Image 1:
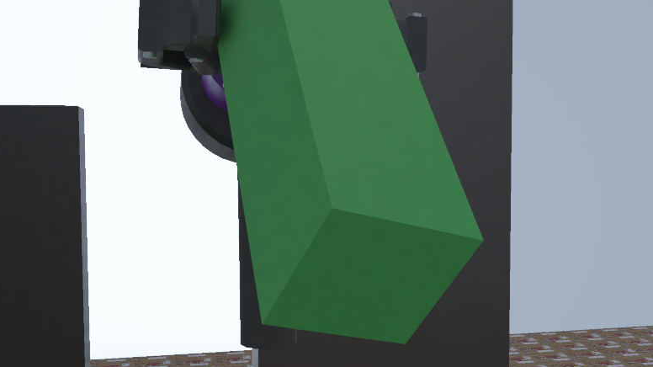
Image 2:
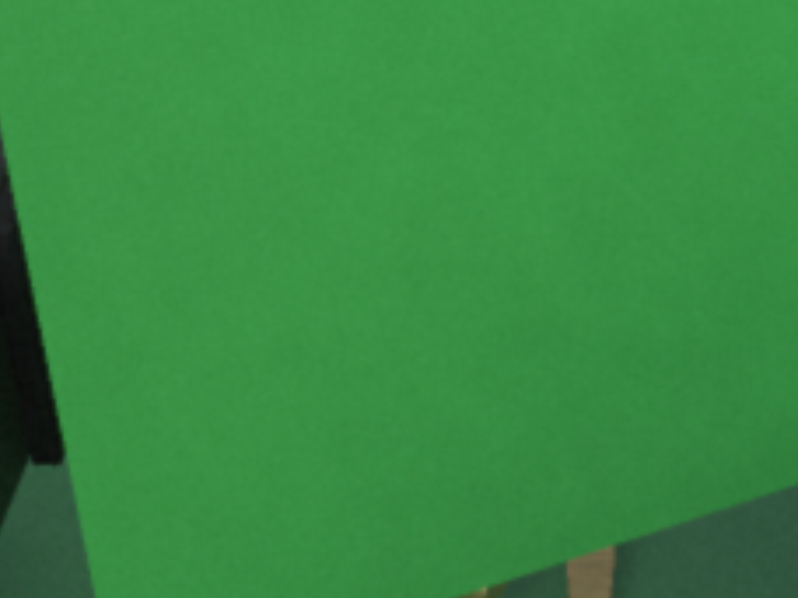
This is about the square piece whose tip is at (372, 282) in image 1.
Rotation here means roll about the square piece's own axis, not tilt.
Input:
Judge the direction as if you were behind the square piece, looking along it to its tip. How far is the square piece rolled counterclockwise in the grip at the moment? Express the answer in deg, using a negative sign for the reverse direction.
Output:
16.9
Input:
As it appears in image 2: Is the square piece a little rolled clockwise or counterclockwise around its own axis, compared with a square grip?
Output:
Counterclockwise
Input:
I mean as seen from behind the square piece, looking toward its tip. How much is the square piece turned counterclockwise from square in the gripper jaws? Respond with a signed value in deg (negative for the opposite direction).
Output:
16.9
